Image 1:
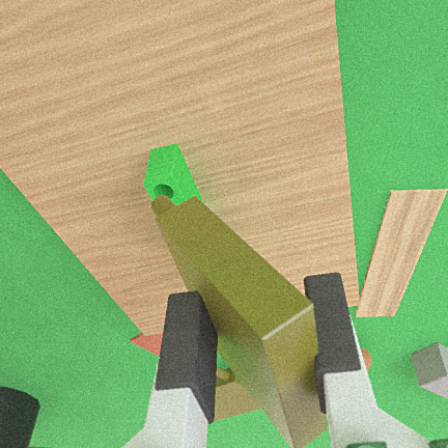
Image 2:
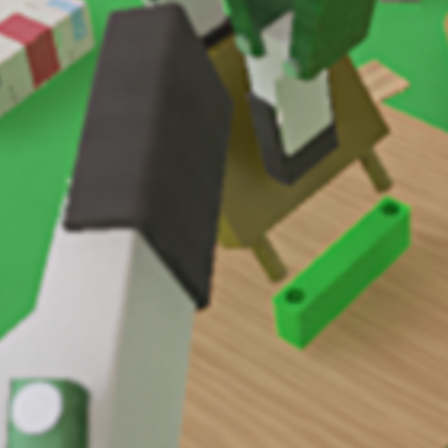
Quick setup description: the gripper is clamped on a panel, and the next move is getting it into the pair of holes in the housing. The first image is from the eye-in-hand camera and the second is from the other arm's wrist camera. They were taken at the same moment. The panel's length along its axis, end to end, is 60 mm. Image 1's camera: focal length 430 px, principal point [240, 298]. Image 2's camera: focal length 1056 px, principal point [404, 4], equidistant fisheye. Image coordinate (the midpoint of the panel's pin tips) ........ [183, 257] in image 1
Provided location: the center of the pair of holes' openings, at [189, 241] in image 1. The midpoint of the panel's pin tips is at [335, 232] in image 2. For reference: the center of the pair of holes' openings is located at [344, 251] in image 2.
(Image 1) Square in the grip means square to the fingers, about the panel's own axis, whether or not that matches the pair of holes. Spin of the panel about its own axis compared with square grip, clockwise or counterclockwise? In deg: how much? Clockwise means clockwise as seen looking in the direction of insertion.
Counterclockwise, 1°
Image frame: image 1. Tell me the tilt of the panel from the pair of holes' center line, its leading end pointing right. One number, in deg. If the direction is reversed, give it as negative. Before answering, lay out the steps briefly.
Leading end at [183, 257]
50 mm back along its center line: [276, 363]
If it were straight, that would be at [165, 409]
The difference has a component of 102.9 px right
At about 4.06 px/mm, that's 102.9 / 4.06 = 25.3 mm
Its tail end leans asin(25.3 / 50) = 30° that way, so its leading end points left
Final answer: -30
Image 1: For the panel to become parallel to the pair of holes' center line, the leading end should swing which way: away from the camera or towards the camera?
Towards
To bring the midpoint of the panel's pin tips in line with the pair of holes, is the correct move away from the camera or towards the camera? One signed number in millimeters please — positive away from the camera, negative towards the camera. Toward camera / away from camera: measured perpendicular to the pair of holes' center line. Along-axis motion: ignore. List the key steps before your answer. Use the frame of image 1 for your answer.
Image 1: leading end at [183, 257], pair of holes at [189, 241]
Image 2: leading end at [335, 232], pair of holes at [344, 251]
Let g be the gap along the axis, d the offset away from image 1's camera, and s the offset to the right in image 1
s ≈ -1.4 mm
In image 1 it looks 5.3 mm out along the axis: 0.73 g + 0.69 d = 5.3
In image 2 it looks -2.2 mm across the axis (right is positive): 0.92 d - 0.4 s = -2.2
Solving: g = 10.1 mm, d = -3.0 mm
Final answer: 3.0
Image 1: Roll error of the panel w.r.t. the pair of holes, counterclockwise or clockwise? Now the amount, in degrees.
Clockwise, 5°
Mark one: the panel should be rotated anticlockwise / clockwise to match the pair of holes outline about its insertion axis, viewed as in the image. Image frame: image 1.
anticlockwise
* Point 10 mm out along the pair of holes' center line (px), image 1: [186, 263]
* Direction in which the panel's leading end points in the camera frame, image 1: [-0.54, -0.58, 0.62]
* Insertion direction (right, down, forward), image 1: [0.01, -0.81, 0.59]
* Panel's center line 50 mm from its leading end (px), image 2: [245, 75]
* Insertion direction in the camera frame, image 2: [0.00, 0.84, 0.54]
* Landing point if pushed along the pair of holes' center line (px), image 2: [336, 257]
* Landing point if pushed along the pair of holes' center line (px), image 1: [185, 234]
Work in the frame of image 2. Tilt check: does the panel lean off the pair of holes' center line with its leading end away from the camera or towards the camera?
Towards
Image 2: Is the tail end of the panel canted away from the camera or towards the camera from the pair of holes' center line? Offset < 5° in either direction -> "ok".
Away
